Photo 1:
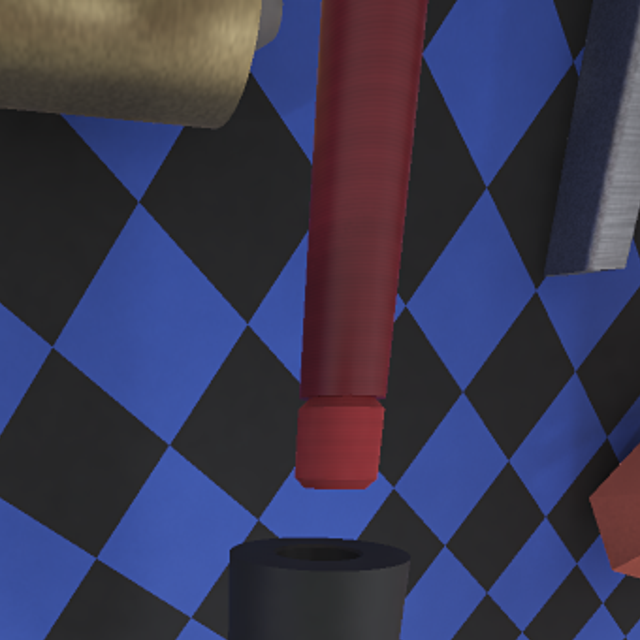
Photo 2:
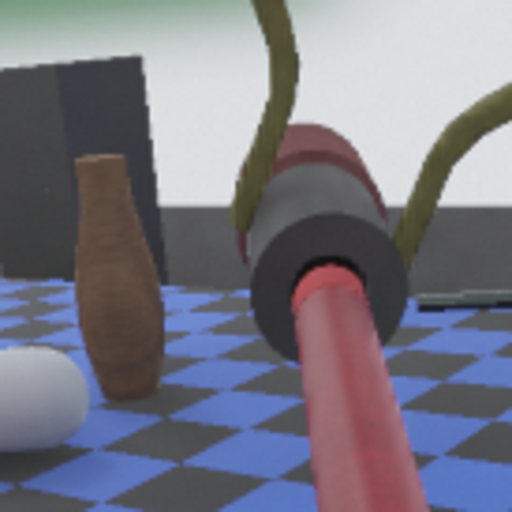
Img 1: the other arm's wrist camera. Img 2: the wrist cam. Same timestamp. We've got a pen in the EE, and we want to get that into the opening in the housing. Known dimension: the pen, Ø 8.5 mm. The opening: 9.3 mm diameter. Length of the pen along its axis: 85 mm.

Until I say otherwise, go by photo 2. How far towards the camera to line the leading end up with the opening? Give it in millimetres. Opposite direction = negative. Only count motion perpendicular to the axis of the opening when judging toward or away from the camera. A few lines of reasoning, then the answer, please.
Photo 2: leading end at (328, 299), opening at (329, 293)
Photo 1: leading end at (334, 487), opening at (317, 551)
Let g be the gap along the axis, d the offset away from photo 2's camera, and s the offset to the right in photo 2
s ≈ -0.2 mm
In photo 2 it looks 0.6 mm out along the axis: 0.29 g + 0.96 d = 0.6
In photo 1 it looks 6.7 mm out along the axis: 0.98 g + 0.12 d - 0.13 s = 6.7
Solving: g = 7.0 mm, d = -1.5 mm
Answer: -1.5

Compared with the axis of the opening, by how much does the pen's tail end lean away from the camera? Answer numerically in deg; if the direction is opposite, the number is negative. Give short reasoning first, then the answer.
If it were straight, the pen would be seen about 17° from end-on
It's seen about 18° from end-on
Its tail end leans 18 - 17 = 1° away from the camera, so its leading end points towards the camera
Answer: 1

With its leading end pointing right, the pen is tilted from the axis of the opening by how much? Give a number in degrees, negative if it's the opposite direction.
1
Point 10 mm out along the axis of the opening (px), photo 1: (324, 456)
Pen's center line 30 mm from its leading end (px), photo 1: (364, 123)
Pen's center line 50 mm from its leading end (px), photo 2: (368, 492)
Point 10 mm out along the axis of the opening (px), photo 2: (335, 318)
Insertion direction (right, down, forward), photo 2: [0.00, -0.47, 0.88]
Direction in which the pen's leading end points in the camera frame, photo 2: [0.01, -0.49, 0.87]
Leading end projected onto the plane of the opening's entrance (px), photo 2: (324, 282)
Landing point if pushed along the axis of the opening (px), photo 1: (329, 553)

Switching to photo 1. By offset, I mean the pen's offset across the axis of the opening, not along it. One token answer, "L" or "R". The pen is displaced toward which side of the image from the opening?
R
